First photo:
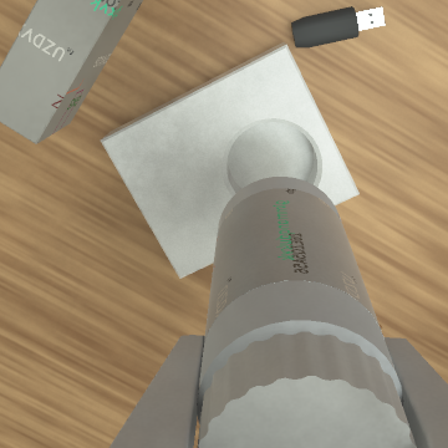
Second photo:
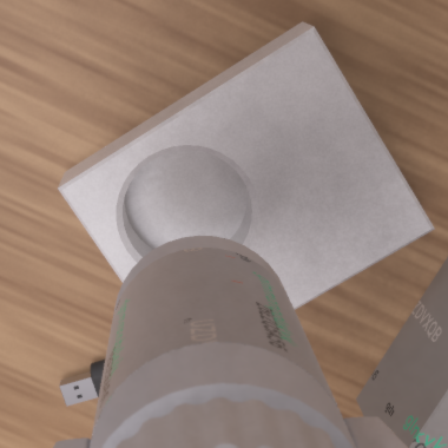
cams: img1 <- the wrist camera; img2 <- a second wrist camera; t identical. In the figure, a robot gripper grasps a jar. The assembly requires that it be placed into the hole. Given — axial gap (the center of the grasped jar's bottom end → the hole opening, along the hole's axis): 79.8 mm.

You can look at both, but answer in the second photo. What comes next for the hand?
Swing the jar's back end 4° to the far side, pivoting on its leading end. Then slide it straight in.
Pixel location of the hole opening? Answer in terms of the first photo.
(272, 167)
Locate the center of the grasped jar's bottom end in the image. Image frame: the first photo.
(279, 232)
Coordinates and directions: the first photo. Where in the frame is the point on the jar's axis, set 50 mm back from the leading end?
(289, 322)
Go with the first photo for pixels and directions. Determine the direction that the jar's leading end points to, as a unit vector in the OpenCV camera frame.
[0.02, -0.30, 0.95]
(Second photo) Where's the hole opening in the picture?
(187, 215)
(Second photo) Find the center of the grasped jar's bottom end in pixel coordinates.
(201, 318)
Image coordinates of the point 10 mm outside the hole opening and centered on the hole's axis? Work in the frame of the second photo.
(188, 224)
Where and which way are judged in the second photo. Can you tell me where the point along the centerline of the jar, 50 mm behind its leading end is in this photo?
(214, 421)
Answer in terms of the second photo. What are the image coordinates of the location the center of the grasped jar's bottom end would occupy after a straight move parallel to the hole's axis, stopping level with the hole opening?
(188, 215)
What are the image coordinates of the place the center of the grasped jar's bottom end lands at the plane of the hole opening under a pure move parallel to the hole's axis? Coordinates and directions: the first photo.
(271, 167)
